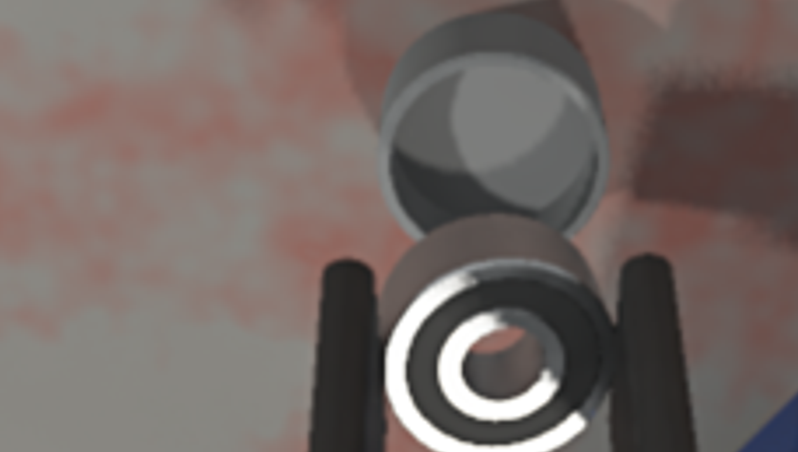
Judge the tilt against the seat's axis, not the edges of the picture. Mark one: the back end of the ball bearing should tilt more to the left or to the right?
left

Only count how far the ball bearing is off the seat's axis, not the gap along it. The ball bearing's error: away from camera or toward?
Away from the camera.

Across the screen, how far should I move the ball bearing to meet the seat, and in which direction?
1.0 mm to the right

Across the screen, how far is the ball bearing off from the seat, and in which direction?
1.0 mm to the left
